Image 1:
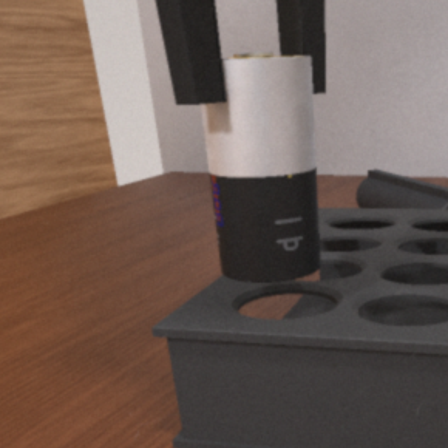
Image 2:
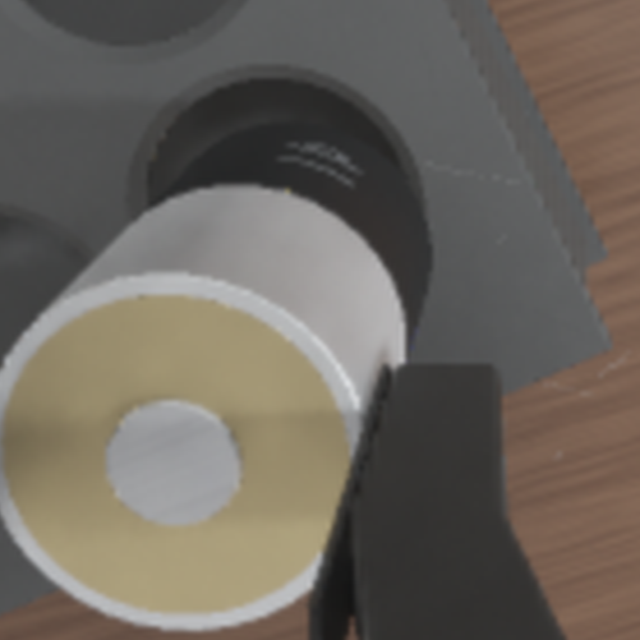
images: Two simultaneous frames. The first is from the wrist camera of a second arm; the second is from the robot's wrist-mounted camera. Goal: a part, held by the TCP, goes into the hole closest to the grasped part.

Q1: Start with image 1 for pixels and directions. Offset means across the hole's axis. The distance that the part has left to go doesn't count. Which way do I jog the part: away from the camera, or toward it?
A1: away
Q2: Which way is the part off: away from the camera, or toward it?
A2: toward
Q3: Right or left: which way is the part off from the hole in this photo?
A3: It's off to the left.
